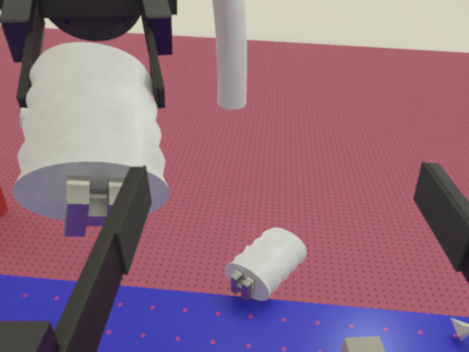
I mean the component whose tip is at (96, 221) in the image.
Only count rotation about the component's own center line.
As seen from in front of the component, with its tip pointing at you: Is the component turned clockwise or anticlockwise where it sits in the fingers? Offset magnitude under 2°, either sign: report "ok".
Clockwise
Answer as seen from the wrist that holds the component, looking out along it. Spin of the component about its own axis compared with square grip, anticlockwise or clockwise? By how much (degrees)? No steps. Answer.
13.6° anticlockwise
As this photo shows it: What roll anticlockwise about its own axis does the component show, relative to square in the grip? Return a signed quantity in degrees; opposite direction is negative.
-13.6
